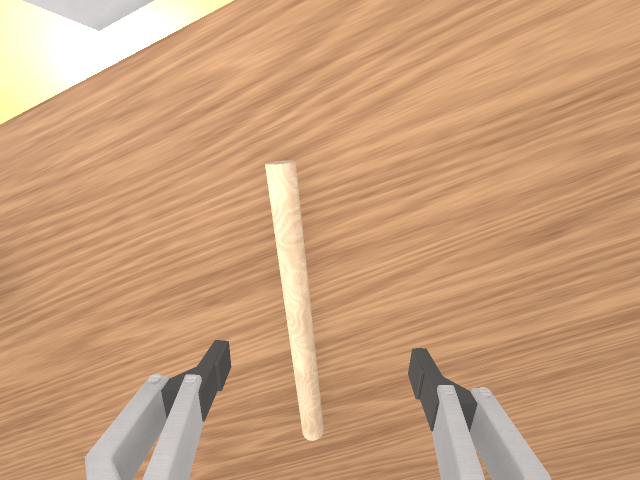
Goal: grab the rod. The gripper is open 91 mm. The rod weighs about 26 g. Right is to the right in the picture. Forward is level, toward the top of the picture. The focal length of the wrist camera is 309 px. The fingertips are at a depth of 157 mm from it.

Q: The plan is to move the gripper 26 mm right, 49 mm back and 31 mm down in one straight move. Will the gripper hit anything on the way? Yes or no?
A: No

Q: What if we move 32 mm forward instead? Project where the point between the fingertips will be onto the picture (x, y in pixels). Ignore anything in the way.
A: (319, 302)

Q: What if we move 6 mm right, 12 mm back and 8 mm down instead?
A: (331, 365)

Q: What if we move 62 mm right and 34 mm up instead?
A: (471, 420)

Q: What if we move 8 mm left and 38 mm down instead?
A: (308, 314)
